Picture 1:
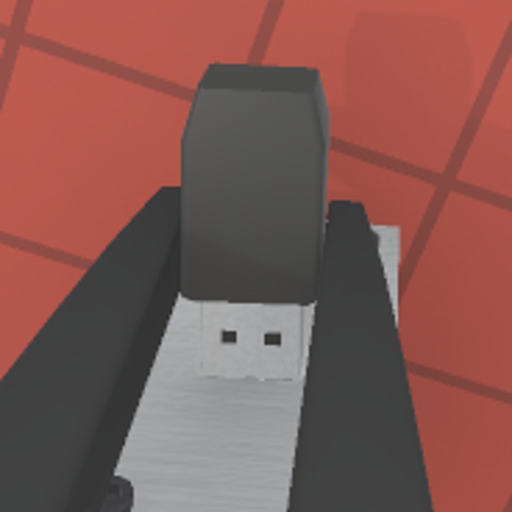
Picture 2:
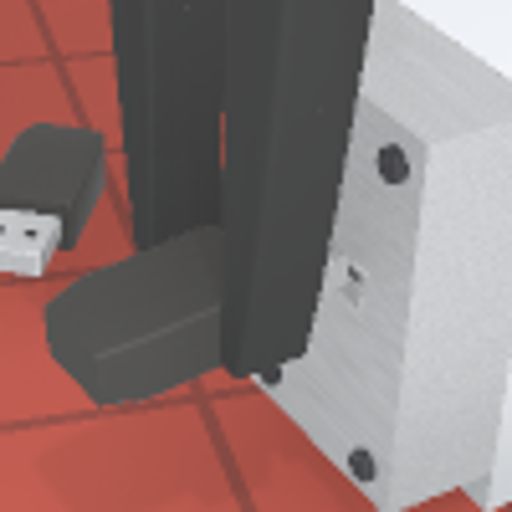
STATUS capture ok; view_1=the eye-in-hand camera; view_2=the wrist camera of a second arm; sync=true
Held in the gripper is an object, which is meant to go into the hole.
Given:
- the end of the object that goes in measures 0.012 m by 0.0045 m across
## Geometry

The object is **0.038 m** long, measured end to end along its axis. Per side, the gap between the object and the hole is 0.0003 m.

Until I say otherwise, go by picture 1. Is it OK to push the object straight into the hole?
No. Swing the object's rear end 4.2° closer to the camera, pivoting on its tip. Shift the object 3.4 mm farther from the camera. Then push it straight in.

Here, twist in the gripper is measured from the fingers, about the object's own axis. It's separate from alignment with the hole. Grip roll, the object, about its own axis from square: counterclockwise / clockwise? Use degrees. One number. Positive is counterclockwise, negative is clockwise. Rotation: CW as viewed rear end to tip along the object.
-0.1
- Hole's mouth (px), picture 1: (251,358)
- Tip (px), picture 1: (252,366)
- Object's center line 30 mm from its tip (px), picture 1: (258,143)
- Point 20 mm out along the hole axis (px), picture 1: (260,223)
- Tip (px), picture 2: (322,248)
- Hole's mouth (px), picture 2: (334,268)
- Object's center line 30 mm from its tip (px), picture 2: (128,331)
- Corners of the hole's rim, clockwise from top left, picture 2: (309,229), (361,276), (359,307), (307,260)
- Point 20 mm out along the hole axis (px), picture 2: (205,310)
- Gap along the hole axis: 1.7 mm
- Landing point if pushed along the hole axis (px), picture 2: (333,245)
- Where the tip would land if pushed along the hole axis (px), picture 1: (252,378)
